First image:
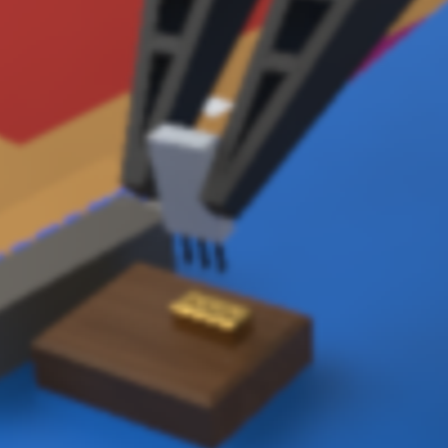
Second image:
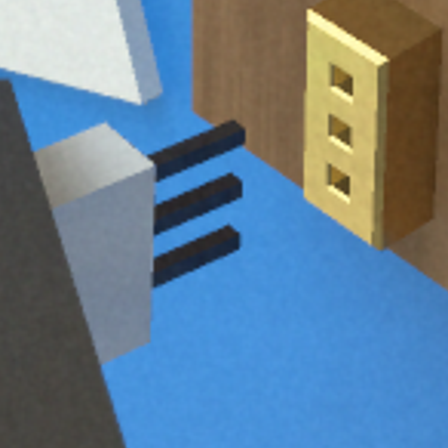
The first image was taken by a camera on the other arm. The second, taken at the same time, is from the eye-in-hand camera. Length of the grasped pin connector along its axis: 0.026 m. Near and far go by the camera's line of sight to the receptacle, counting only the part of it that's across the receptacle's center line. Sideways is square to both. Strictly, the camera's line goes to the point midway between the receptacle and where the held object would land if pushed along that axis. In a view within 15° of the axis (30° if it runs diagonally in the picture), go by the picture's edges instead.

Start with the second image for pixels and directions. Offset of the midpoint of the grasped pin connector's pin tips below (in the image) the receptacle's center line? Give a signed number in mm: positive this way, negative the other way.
-0.4
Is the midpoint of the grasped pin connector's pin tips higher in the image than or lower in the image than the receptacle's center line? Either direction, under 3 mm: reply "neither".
neither
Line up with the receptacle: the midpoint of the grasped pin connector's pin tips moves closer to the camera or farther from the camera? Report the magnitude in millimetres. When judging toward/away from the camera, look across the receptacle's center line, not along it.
farther, 0.5 mm
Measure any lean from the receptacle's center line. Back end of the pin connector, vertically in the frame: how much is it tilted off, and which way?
5.4°, up
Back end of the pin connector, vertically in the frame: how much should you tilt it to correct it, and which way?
5.4°, down
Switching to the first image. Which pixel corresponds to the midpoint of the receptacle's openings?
[211, 307]
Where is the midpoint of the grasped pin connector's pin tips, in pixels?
[206, 266]
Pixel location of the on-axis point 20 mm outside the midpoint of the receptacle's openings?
[205, 208]
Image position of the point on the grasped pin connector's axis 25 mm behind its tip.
[184, 142]
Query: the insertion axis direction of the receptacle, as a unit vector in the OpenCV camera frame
[0.09, 0.84, 0.53]
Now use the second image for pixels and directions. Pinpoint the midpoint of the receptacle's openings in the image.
[339, 133]
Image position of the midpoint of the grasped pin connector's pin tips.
[236, 184]
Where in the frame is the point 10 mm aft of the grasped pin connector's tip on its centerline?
[92, 248]
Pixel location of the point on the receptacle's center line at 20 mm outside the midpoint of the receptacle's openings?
[77, 287]
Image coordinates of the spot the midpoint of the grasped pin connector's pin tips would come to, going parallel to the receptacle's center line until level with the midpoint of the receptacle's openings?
[340, 124]
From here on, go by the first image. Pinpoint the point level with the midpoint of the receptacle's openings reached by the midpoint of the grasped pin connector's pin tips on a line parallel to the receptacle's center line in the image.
[208, 306]
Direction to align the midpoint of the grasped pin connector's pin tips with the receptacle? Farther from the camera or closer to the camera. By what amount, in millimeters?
closer, 0.4 mm
